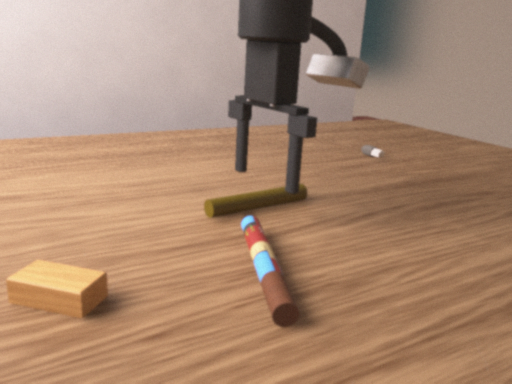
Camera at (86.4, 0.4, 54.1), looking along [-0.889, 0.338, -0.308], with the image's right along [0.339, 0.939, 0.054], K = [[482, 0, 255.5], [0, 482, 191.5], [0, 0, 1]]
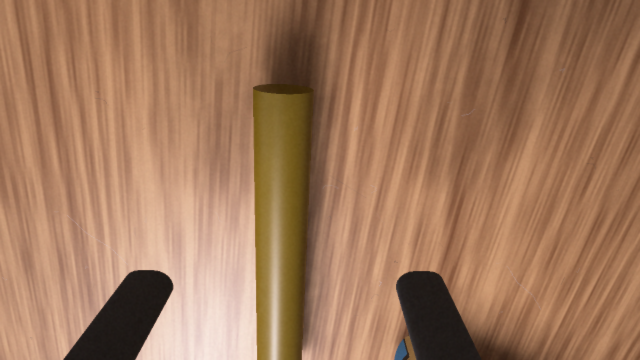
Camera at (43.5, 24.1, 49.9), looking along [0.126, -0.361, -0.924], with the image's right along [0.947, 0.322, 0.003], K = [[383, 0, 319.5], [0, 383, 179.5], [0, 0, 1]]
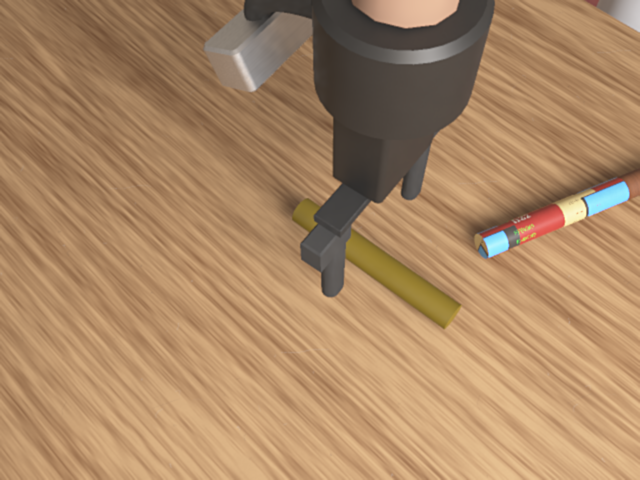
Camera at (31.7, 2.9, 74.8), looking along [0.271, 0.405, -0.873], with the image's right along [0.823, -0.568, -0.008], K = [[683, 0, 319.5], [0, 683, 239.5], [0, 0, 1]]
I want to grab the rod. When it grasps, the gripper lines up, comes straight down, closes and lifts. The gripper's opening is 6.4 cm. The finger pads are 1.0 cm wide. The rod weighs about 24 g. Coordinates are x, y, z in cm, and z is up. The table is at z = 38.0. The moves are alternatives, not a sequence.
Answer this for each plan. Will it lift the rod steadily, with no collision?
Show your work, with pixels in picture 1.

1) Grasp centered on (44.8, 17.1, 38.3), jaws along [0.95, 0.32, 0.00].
Open fingertips: (243, 196) and (284, 215)
Their height above the table: 0.3 cm
Way in: clear.
The fingers overlap it by 1.4 cm from their tips.
Width at the pads: 1.6 cm
Once gripped, the pads press on it head-on.
Weight: about 24 g
Center of mass: (258, 199), 0.4 cm horizontally from the middle of where it's gripped
The pads can hold that.
Answer: Yes.

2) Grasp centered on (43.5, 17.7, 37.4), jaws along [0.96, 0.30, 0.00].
Open fingertips: (245, 199) and (283, 219)
Their height above the table: -0.6 cm
Way in: a finger hits the table at (283, 214).
Answer: No.

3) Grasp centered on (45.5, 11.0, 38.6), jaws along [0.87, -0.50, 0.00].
Open fingertips: (194, 221) and (213, 198)
Their height above the table: 0.6 cm
Way in: clear.
The fingers overlap it by 1.1 cm from their tips.
They meet a corner or a slope.
That's too steep for friction to hold.
Answer: No.
